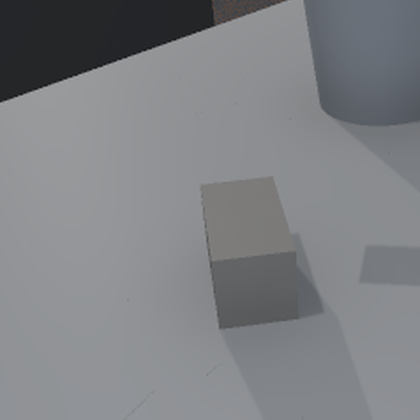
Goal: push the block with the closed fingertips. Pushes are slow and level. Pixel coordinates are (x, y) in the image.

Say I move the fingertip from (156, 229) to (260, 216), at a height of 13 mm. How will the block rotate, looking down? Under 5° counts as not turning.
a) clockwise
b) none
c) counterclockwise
a
